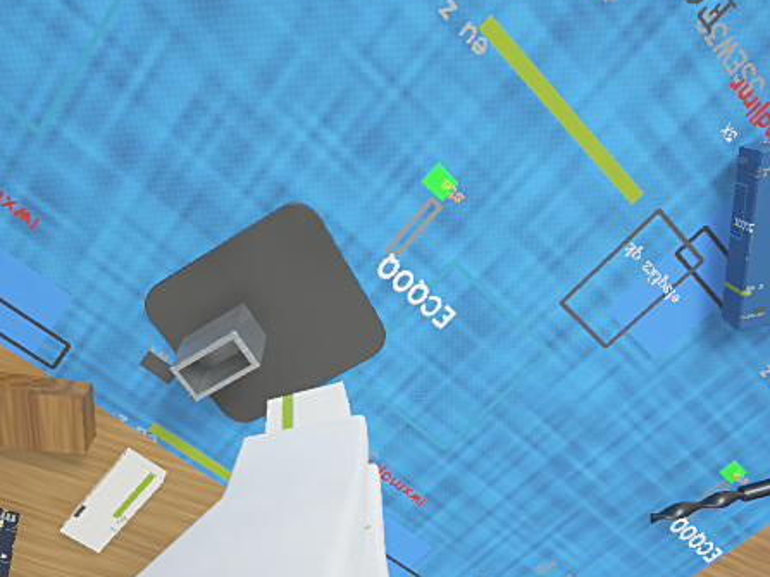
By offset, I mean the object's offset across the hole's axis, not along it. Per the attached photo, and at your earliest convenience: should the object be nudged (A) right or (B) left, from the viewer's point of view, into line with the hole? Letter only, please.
B
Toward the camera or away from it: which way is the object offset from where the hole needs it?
Toward
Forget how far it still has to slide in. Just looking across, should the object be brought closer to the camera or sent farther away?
farther away
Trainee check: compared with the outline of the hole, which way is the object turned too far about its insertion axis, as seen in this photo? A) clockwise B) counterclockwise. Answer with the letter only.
A
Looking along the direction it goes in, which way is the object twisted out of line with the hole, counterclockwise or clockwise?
It's twisted 16.6° clockwise out of line.
